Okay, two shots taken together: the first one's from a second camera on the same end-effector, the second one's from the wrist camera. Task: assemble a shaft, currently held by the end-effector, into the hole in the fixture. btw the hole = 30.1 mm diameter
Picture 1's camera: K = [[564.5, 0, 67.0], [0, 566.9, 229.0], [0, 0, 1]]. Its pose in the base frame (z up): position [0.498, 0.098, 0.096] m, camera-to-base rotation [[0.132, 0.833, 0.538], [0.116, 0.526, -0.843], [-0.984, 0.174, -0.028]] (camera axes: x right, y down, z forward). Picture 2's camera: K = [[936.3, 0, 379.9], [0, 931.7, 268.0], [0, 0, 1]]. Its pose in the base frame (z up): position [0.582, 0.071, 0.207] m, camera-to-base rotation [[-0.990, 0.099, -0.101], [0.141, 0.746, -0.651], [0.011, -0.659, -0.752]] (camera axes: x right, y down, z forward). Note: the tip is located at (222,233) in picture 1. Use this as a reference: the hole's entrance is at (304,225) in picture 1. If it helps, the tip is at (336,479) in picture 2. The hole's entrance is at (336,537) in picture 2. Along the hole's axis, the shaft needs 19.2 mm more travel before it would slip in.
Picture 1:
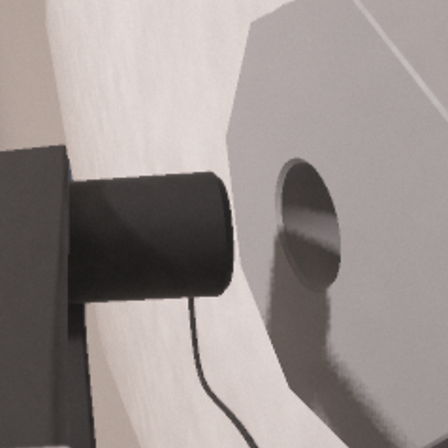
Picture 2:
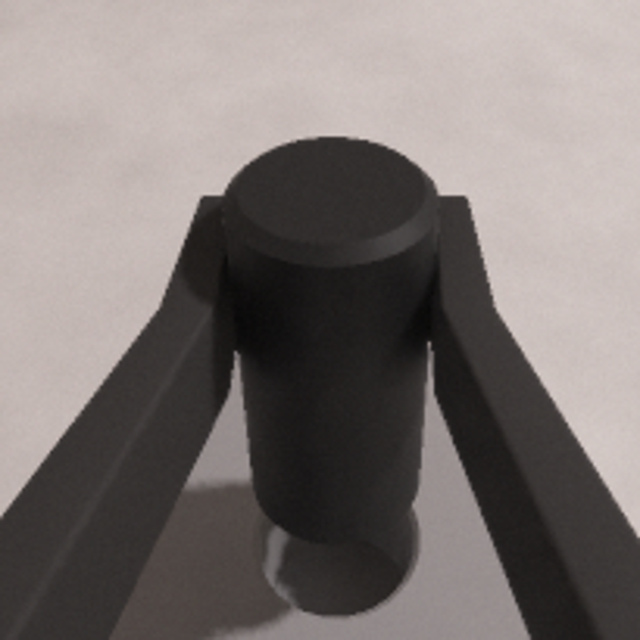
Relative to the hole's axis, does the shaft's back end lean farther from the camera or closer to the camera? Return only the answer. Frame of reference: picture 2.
Farther
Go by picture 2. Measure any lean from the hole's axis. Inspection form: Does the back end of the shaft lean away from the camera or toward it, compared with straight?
The back end leans 9° away from the camera.
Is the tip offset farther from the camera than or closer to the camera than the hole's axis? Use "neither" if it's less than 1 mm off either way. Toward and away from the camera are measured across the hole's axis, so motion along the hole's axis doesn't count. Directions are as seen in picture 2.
Farther
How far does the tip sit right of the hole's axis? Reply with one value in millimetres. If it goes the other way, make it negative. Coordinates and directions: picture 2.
0.6
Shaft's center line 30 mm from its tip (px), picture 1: (97,240)
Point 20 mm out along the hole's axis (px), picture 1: (222,240)
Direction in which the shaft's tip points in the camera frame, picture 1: [0.99, -0.06, -0.09]
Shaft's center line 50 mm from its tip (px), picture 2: (332,264)
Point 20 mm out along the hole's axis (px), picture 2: (333,487)
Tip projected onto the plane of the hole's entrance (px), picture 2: (338,527)
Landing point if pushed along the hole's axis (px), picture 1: (300,219)
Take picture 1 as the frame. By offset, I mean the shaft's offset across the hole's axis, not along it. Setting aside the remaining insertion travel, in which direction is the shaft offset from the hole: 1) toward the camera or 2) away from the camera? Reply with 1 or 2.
2
